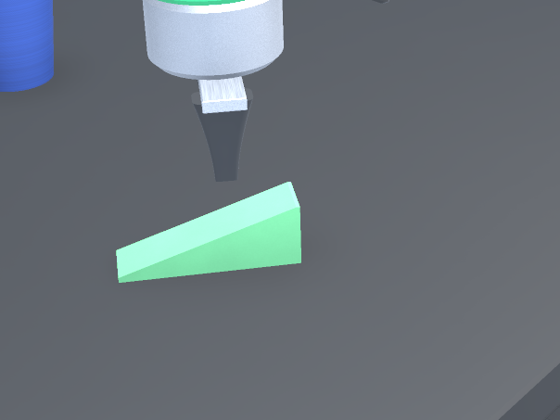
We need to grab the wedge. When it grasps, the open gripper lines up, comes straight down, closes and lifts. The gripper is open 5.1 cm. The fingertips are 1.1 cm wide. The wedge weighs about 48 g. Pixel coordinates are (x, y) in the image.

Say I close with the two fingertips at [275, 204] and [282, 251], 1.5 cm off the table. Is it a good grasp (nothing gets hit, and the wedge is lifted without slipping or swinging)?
Yes
